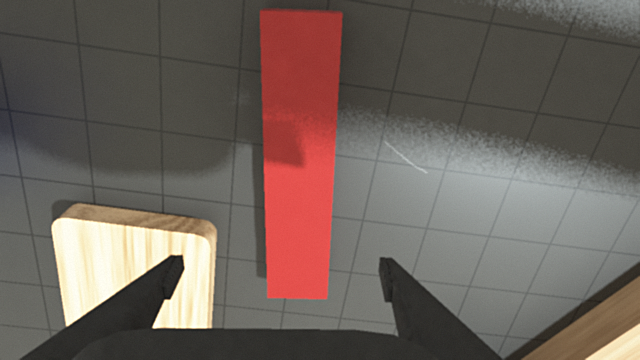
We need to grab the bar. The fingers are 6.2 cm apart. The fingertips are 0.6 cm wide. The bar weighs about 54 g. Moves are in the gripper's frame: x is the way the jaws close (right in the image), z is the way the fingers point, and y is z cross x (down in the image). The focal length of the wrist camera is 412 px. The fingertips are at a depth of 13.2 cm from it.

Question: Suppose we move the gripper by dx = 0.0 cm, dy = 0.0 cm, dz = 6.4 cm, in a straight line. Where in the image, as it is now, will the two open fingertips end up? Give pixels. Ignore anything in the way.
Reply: (225, 175) and (360, 177)

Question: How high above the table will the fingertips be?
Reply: 0.8 cm

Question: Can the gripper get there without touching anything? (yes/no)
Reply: yes

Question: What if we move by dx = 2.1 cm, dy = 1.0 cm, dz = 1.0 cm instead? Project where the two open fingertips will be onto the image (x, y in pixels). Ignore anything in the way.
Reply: (255, 267) and (431, 269)

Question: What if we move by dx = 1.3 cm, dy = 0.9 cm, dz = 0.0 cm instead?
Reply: (227, 284) and (415, 286)
